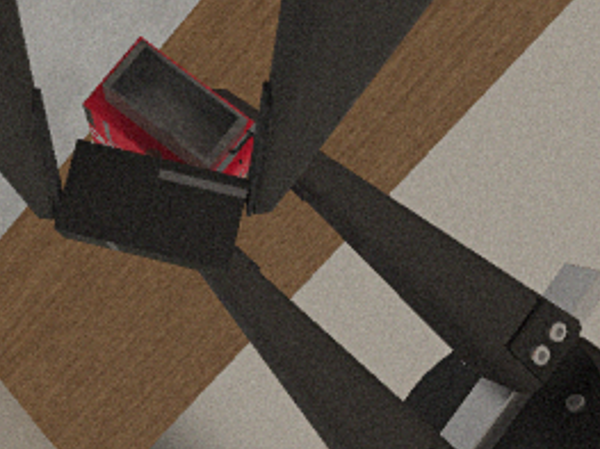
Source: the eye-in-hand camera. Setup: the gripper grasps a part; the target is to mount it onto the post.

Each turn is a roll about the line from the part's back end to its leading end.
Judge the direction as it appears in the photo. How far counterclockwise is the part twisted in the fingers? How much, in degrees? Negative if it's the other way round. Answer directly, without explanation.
-15.4
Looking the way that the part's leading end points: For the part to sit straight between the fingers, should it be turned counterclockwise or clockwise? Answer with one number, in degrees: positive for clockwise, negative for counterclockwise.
-15.4
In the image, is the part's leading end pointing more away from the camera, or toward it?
away
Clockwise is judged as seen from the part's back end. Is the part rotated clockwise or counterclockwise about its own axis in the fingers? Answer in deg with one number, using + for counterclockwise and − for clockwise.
-15.4
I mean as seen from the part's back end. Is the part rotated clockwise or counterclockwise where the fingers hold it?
clockwise
